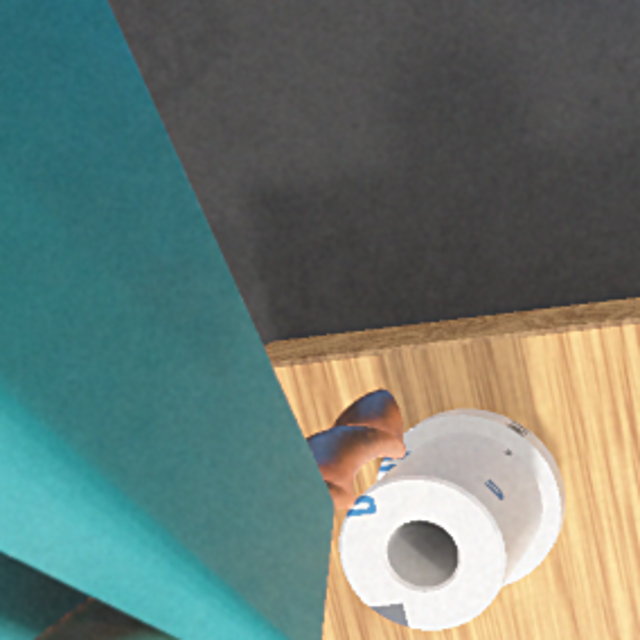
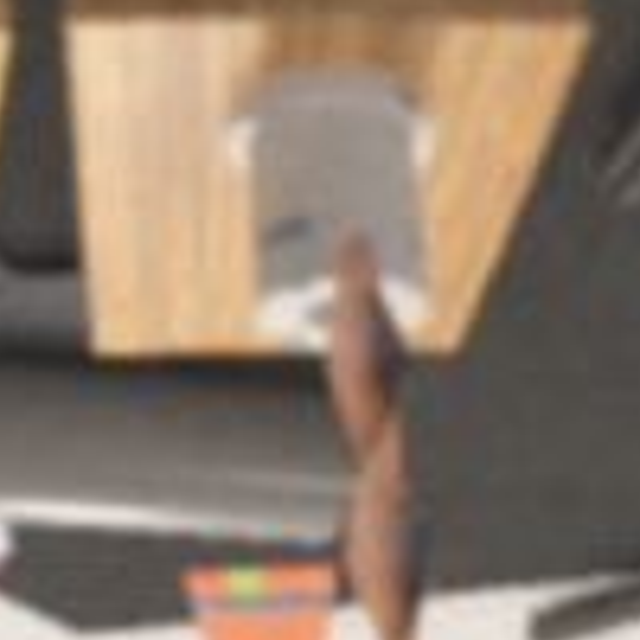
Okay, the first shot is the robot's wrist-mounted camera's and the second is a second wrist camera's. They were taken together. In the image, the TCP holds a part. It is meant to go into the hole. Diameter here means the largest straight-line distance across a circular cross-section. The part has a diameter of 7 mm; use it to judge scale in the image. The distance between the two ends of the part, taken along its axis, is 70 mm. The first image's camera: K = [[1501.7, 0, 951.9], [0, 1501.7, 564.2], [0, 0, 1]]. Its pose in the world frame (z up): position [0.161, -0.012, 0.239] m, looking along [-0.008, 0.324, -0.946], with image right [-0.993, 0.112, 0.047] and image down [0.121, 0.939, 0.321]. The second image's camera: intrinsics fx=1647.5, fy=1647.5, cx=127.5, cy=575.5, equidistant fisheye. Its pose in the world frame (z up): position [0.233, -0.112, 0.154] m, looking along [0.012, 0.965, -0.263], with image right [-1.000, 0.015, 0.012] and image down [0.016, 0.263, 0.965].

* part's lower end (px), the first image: (386, 422)
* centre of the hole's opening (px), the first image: (421, 555)
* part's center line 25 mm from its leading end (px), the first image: (307, 489)
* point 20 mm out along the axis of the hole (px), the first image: (357, 624)
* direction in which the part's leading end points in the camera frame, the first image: [-0.09, -0.31, 0.94]
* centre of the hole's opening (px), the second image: (342, 315)
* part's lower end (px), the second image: (356, 251)
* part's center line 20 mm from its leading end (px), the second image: (381, 467)
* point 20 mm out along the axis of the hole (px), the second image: (353, 515)
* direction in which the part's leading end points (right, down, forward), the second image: [-0.06, -0.96, 0.26]
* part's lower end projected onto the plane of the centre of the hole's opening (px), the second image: (356, 249)
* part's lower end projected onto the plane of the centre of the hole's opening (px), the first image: (387, 422)
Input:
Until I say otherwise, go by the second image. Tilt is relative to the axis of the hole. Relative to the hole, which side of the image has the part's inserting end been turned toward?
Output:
Left
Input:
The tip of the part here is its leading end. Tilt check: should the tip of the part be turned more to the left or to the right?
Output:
right
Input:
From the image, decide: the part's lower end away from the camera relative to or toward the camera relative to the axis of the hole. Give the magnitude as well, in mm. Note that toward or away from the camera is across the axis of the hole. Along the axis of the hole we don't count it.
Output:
toward, 14.0 mm
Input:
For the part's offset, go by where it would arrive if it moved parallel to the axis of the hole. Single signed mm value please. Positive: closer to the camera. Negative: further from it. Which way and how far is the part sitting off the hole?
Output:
14.0
